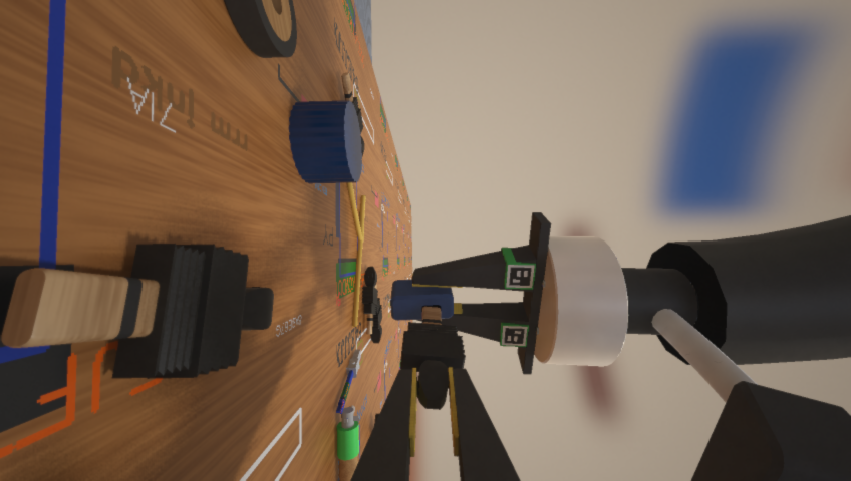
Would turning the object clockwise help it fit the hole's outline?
No.
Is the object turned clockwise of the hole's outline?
Yes.
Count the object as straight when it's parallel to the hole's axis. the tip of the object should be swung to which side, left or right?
left
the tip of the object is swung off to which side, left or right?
right
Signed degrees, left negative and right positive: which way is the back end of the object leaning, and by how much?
-3°
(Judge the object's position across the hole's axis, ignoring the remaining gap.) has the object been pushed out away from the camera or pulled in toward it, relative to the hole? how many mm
pulled in toward the camera, 1.8 mm
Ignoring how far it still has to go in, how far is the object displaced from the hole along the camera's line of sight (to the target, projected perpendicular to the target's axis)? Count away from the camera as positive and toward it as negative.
-1.8 mm
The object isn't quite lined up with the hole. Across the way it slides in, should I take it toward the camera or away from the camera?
away
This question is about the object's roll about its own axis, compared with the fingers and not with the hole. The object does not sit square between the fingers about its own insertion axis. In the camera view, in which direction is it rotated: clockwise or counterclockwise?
Clockwise
